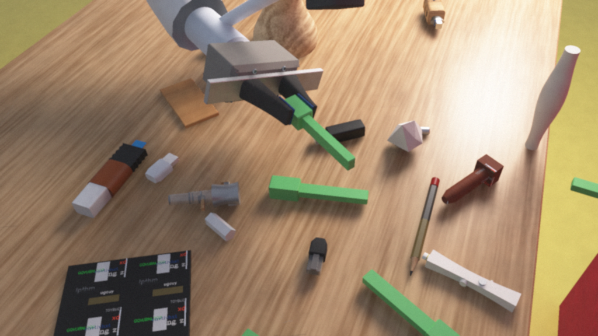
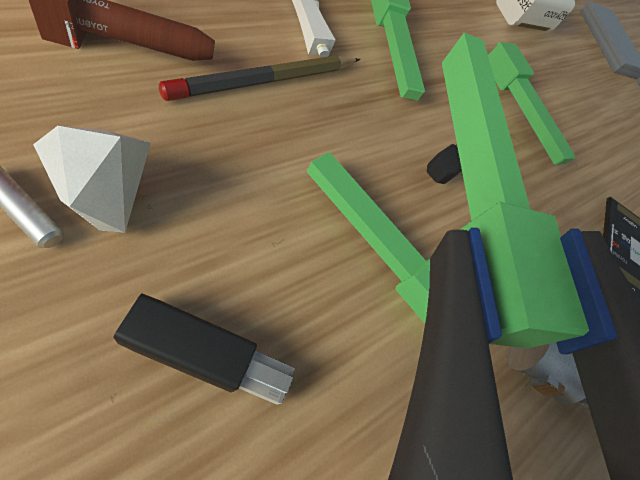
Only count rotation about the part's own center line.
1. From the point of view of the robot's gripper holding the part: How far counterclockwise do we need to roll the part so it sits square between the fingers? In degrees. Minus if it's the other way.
20
